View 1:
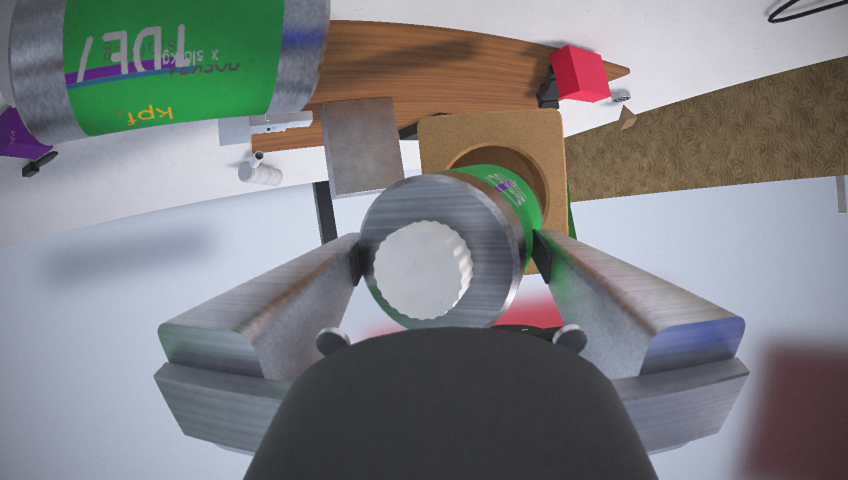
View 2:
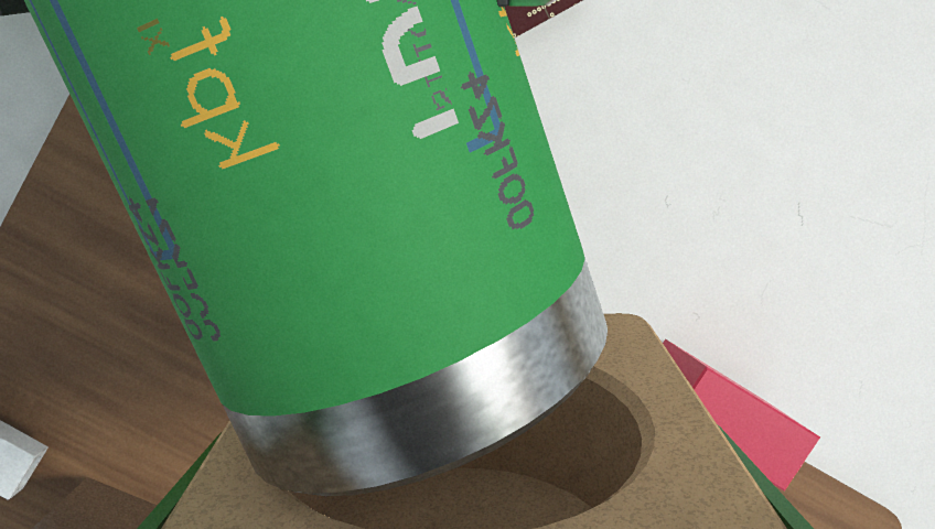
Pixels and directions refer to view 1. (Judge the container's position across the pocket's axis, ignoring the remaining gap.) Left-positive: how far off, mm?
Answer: 2.9 mm
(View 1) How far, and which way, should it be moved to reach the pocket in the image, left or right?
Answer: 2.9 mm right
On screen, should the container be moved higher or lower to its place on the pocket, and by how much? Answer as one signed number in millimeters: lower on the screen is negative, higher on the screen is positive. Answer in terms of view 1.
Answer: +8.0 mm
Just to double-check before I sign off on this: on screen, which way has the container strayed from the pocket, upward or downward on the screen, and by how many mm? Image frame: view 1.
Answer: Downward, 8.0 mm
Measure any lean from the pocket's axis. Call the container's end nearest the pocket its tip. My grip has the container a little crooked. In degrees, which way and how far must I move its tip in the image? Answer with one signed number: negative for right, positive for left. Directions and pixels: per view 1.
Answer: 19°
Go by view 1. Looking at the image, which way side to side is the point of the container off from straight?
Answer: Right
